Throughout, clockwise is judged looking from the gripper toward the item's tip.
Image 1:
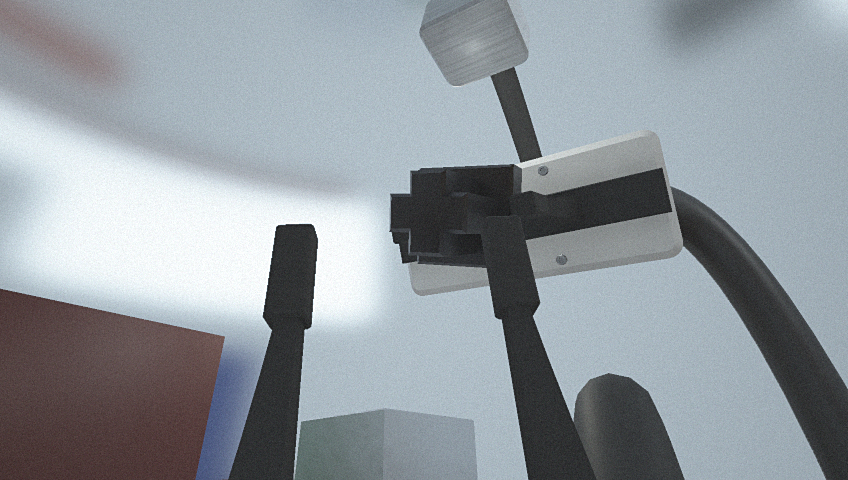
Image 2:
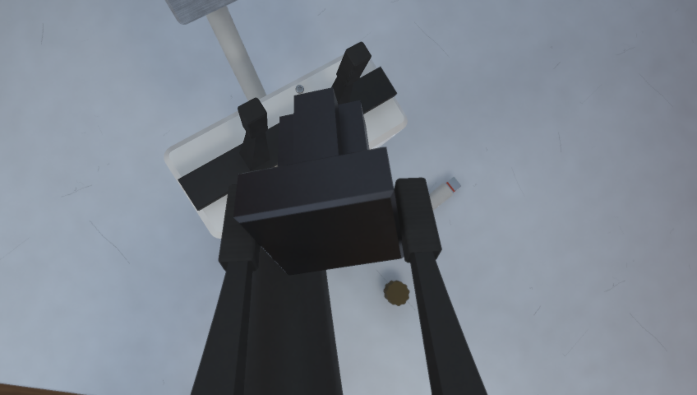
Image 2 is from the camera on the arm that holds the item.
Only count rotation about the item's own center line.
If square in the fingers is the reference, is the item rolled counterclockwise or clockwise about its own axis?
Counterclockwise
